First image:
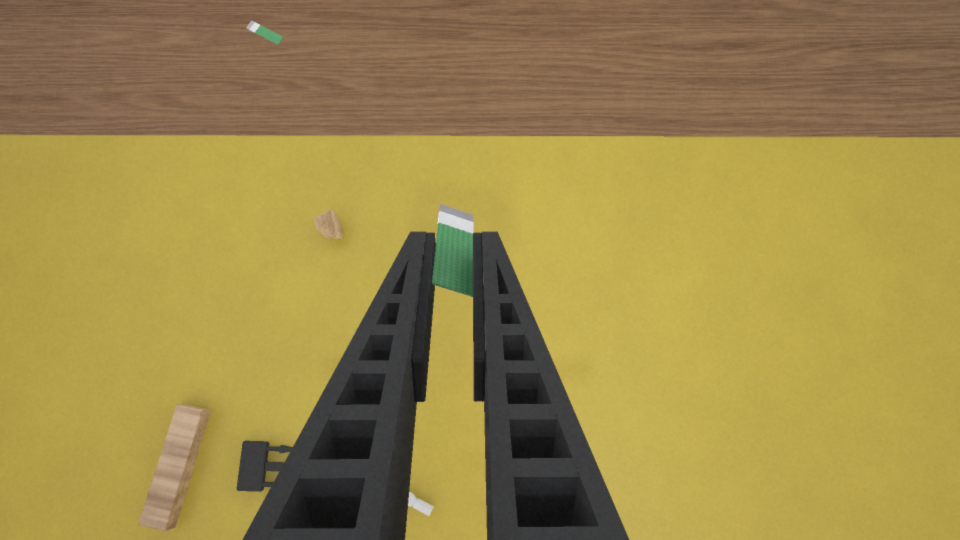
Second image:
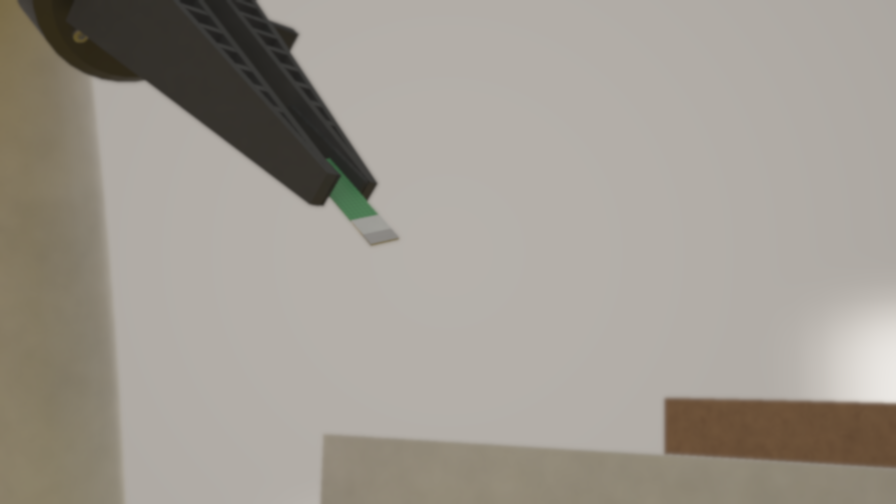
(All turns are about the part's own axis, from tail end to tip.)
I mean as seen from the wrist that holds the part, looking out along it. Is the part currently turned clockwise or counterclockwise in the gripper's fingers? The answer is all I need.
Clockwise

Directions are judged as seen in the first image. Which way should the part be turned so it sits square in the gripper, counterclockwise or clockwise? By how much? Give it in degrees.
Counterclockwise, 21°

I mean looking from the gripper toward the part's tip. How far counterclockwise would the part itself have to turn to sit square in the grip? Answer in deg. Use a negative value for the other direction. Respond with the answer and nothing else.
21

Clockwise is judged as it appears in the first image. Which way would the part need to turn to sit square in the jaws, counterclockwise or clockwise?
Counterclockwise
